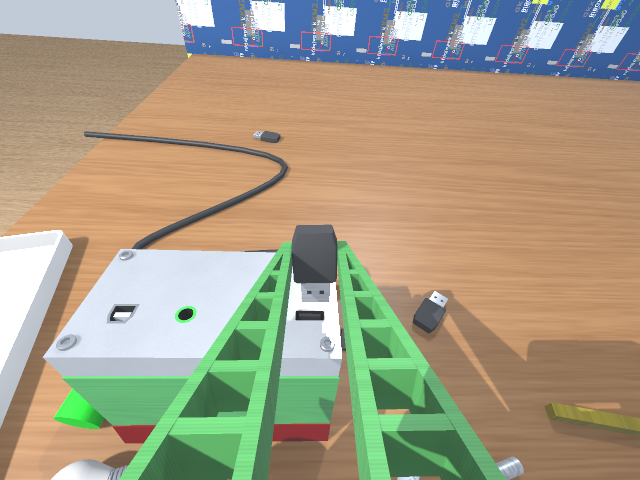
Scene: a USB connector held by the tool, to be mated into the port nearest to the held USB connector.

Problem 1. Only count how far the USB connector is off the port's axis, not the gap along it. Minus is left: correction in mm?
-2 mm
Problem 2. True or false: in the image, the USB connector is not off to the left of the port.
True
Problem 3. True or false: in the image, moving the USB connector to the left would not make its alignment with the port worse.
True
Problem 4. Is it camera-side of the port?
No.
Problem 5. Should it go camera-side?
Yes.
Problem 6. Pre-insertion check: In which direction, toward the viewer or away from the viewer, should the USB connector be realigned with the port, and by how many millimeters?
Toward the viewer, 5 mm
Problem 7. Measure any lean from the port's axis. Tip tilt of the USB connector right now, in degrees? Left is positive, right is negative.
-4°
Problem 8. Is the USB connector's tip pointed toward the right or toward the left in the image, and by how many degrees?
Toward the right, 4°
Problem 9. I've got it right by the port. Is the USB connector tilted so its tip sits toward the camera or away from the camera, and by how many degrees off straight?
Tip toward the camera, 8°
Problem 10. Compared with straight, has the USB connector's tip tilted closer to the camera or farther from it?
Closer to the camera.
